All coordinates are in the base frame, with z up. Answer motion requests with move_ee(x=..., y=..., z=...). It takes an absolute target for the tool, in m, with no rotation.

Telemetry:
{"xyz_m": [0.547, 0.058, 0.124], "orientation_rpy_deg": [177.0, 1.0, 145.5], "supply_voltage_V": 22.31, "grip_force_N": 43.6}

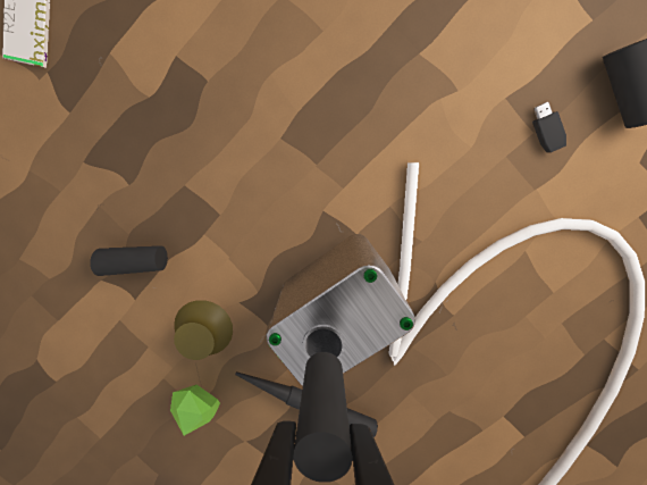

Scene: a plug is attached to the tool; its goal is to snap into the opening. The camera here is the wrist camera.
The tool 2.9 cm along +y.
move_ee(x=0.547, y=0.087, z=0.124)
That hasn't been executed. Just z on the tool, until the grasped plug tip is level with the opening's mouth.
move_ee(x=0.547, y=0.058, z=0.107)
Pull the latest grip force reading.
43.6 N
